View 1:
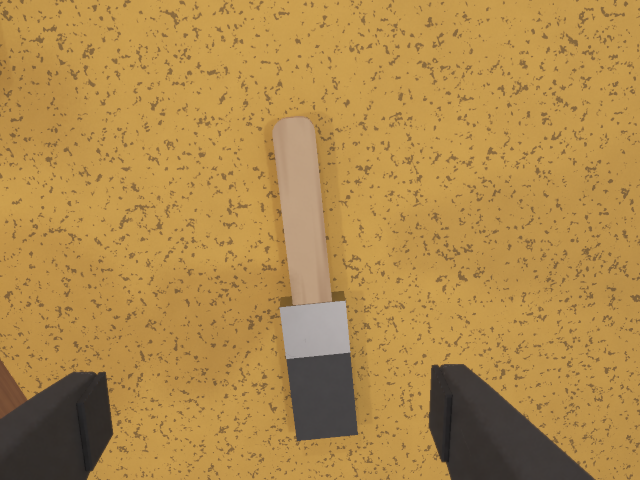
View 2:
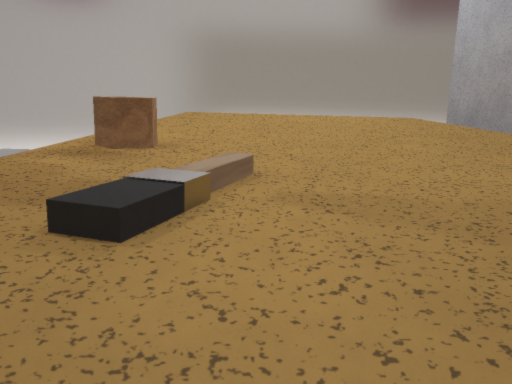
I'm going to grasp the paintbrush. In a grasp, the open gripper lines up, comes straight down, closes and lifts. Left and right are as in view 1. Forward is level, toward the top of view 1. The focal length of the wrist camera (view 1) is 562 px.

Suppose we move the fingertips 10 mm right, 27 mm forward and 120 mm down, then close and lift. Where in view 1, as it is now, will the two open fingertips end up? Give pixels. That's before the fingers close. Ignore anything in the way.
(218, 199) and (397, 197)

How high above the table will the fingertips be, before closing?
8 mm

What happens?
It's held firmly, and lifts cleanly.
